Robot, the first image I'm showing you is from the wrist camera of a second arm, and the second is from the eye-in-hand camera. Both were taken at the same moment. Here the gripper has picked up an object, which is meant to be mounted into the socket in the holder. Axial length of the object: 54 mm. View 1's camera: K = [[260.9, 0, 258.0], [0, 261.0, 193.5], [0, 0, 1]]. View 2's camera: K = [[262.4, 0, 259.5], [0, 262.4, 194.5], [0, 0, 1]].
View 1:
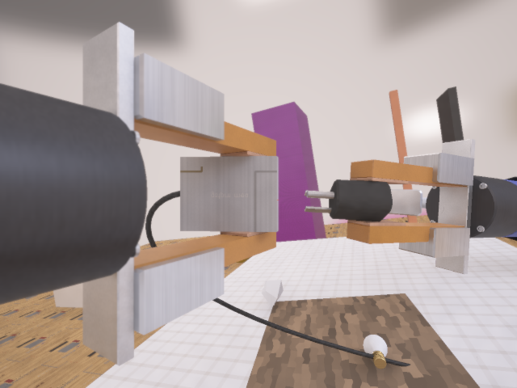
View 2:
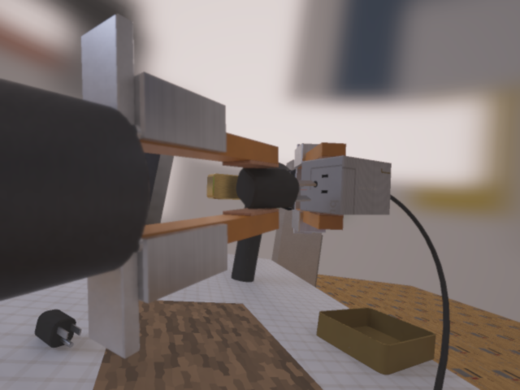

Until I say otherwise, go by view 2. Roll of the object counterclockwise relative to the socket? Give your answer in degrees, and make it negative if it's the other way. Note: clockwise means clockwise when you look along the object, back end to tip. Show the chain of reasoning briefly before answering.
Across its tip, its midline runs from (304, 195) to (310, 179)
Matched to the socket, that would run from (307, 196) to (307, 178)
So it's rolled about 27° clockwise
So: -27

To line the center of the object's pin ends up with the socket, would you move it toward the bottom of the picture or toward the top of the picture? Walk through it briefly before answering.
Tip at (307, 187), socket at (320, 184)
Gap along the axis ≈ 19.6 mm
Pushed straight in, it lands at (326, 188)
Its miss has a component of 4.5 px toward the bottom of the picture
Scale that way ≈ 1.23 px/mm
Offset = 4.5 / 1.23 = 3.7 mm
So: up

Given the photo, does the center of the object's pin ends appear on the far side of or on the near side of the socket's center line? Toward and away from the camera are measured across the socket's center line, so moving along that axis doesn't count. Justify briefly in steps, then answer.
View 2: tip at (307, 187), socket at (320, 184)
View 1: tip at (305, 197), socket at (278, 192)
Let g be the gap along the axis, d the offset away from view 2's camera, and s the offset downward in view 2
s ≈ 3.6 mm
In view 2 it looks 9.4 mm out along the axis: 0.73 g + 0.68 d - 0.01 s = 9.4
In view 1 it looks 19.5 mm out along the axis: 1.0 g = 19.5
Solving: g = 19.5 mm, d = -7.1 mm
So: near side

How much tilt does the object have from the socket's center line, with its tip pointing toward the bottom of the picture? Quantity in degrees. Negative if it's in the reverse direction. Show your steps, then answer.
Tip at (307, 187)
50 mm back along its center line: (249, 188)
If it were straight, that would be at (250, 183)
The difference has a component of 4.2 px toward the bottom of the picture
At about 1.49 px/mm, that's 4.2 / 1.49 = 2.8 mm
Its back end leans asin(2.8 / 50) = 3° that way, so its tip points toward the top of the picture
So: -3
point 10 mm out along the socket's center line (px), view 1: (292, 192)
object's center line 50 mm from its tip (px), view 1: (378, 202)
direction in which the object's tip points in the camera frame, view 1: [-1.00, -0.06, 0.07]
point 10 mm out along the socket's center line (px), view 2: (311, 183)
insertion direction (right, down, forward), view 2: [0.86, 0.04, 0.51]
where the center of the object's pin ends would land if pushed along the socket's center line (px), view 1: (278, 197)
